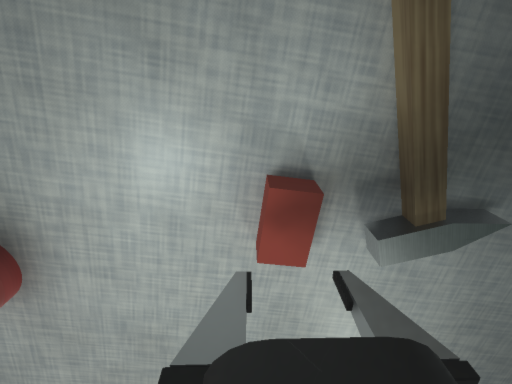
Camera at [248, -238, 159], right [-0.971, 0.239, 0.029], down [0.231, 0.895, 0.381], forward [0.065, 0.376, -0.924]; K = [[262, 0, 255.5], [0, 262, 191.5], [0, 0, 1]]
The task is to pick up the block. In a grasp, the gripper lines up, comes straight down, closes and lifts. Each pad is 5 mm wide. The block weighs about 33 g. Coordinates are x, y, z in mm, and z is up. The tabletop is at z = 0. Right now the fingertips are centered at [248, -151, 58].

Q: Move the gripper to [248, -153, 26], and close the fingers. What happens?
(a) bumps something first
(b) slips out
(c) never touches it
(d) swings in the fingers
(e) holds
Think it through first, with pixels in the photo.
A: Open fingertips: [250, 235] and [316, 234]
Their height above the table: 26 mm
Way in: clear.
Between the pads: nothing. They close 4 mm short of it.
Answer: c

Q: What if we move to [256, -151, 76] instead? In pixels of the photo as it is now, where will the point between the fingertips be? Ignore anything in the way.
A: [281, 306]

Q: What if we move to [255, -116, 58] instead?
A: [292, 327]

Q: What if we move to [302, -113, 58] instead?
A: [208, 348]
